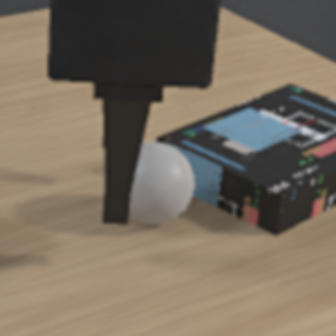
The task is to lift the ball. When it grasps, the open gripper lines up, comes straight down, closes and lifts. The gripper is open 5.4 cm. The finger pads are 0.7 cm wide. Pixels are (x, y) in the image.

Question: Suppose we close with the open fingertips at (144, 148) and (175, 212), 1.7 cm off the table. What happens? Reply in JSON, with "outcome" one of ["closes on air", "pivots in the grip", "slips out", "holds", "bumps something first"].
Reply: {"outcome": "holds"}
